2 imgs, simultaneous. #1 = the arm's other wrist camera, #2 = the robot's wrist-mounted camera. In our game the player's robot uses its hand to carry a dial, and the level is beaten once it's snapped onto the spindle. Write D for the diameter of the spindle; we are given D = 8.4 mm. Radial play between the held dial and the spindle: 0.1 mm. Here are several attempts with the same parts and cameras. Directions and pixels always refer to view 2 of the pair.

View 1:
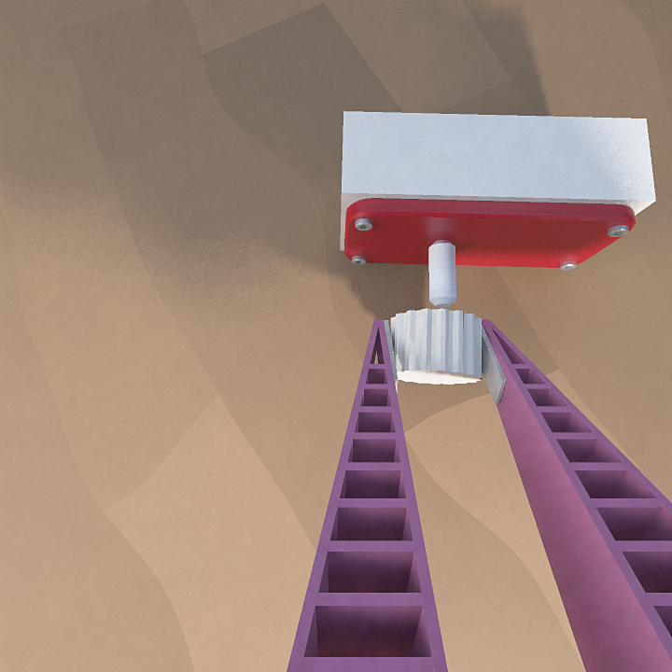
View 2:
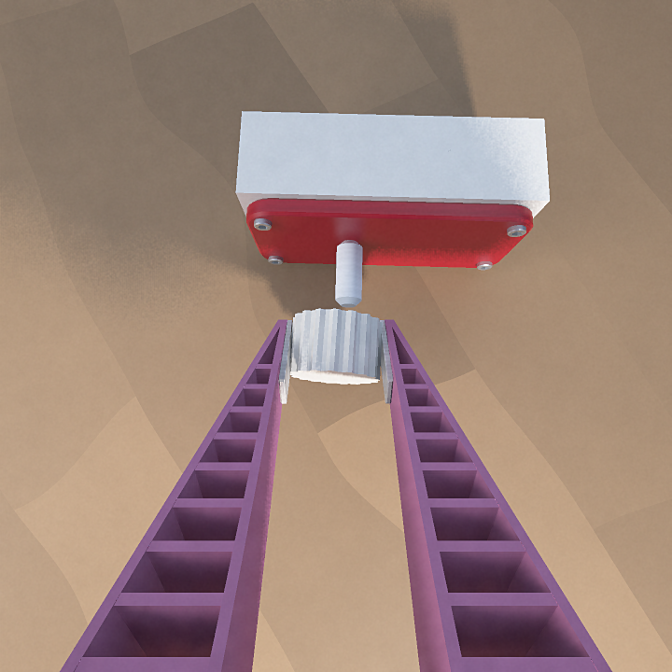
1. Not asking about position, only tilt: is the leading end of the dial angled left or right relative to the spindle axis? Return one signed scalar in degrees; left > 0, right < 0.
-2
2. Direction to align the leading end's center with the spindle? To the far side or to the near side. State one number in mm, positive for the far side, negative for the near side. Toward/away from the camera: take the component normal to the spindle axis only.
+3.1
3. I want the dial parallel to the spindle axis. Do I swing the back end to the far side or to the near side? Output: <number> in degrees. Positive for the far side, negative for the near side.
+2
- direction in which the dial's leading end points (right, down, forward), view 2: [0.07, -0.97, 0.23]

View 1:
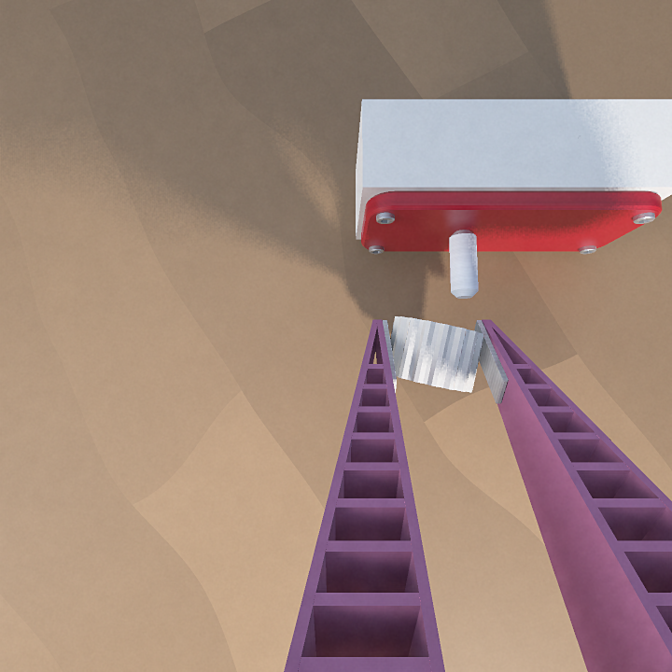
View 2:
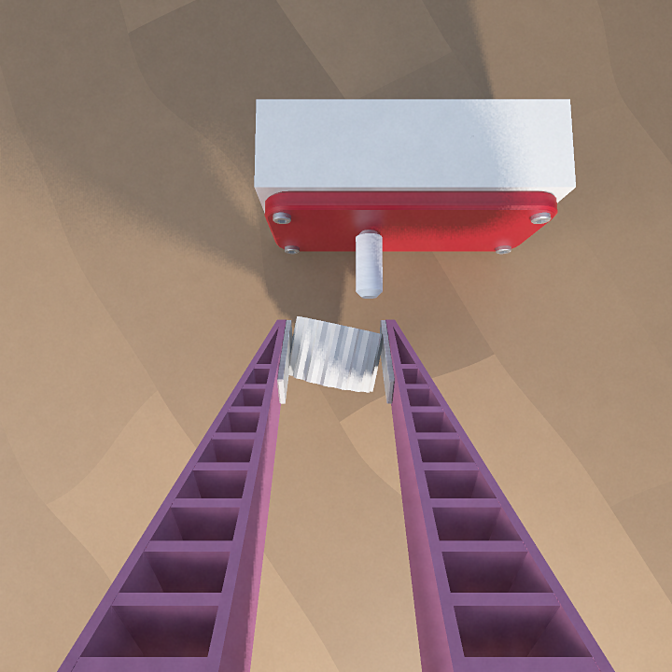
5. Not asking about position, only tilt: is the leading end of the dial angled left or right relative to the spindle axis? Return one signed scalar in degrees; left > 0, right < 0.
-12
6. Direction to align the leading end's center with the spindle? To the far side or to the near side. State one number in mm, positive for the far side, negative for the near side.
+3.0
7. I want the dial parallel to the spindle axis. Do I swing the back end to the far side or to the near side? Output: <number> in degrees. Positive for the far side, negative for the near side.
-7
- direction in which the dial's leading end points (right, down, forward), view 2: [0.21, -0.98, -0.01]

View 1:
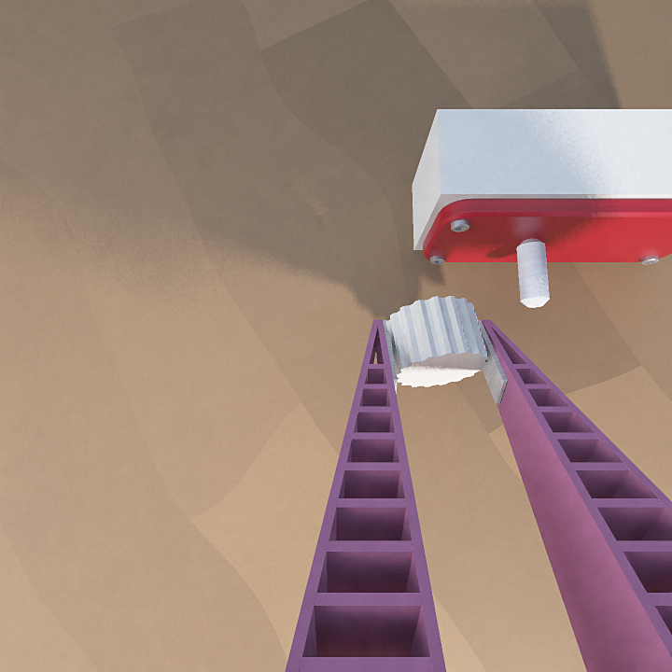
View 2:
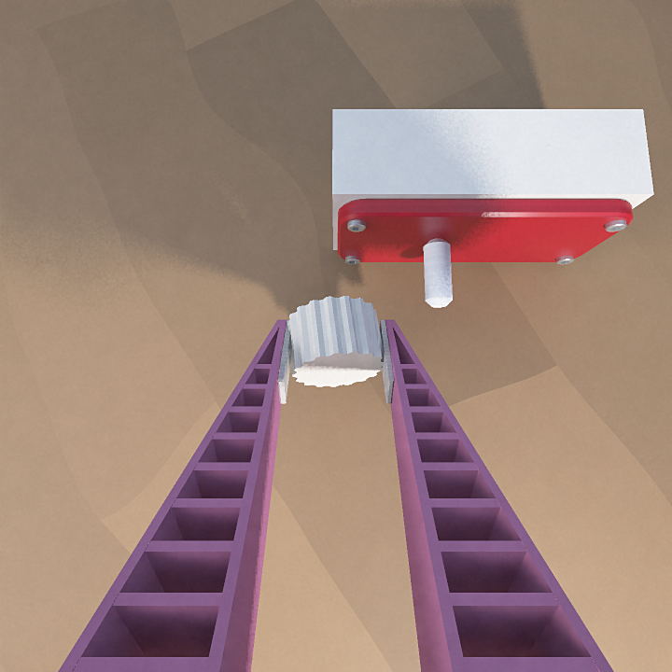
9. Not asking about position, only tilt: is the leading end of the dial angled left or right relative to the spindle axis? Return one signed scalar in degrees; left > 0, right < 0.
+9
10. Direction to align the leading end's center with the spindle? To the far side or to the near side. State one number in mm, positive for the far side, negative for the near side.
+4.1
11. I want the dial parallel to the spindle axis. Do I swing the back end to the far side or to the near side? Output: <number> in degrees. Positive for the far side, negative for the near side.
+15
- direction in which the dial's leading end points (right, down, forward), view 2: [-0.12, -0.90, 0.42]
